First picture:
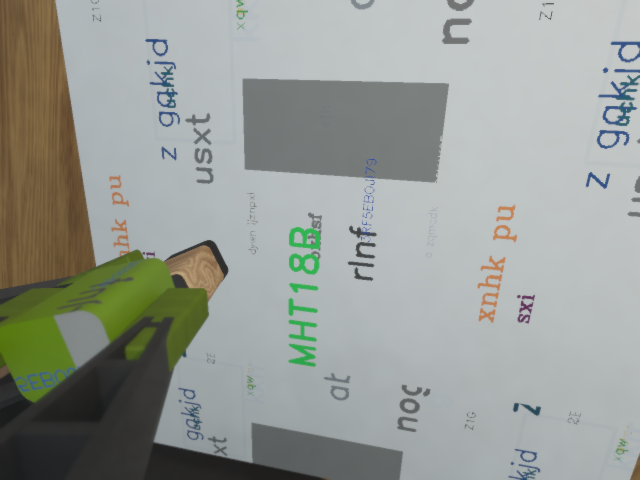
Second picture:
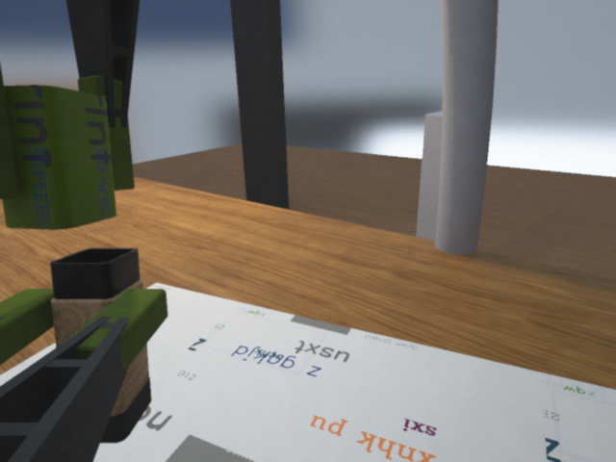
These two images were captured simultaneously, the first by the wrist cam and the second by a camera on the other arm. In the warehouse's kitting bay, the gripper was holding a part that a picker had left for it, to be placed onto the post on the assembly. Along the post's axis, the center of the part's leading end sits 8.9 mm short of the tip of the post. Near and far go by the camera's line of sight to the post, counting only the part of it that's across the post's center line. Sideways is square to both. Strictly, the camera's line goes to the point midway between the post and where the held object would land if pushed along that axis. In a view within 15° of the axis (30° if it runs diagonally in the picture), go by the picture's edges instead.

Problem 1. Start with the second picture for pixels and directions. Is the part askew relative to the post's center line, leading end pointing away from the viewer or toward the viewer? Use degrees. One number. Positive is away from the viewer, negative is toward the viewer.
2
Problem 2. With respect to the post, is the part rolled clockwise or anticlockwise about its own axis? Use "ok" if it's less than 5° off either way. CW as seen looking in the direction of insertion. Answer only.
Clockwise
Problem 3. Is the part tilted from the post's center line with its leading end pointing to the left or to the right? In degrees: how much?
1° right
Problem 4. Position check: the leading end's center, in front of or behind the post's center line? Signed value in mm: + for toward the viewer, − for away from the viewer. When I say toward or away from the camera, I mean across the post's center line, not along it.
-8.3
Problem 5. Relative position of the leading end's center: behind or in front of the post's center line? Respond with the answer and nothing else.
Behind
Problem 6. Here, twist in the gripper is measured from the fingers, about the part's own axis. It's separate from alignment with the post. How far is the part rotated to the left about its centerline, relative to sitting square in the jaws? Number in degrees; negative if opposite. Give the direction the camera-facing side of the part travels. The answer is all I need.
-12
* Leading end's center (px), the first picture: (135, 294)
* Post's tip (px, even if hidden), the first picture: (153, 315)
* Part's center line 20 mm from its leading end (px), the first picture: (97, 326)
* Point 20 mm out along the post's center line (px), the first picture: (124, 347)
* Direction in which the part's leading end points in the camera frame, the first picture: [0.06, -0.29, 0.96]
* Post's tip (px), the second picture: (97, 255)
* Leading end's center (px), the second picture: (65, 221)
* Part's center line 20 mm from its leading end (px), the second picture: (57, 148)
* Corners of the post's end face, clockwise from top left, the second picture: (45, 263), (88, 247), (140, 247), (108, 263)
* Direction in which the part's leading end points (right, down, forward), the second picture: [0.00, 0.98, 0.20]
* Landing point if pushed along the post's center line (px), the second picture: (68, 252)
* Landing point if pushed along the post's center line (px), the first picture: (148, 283)
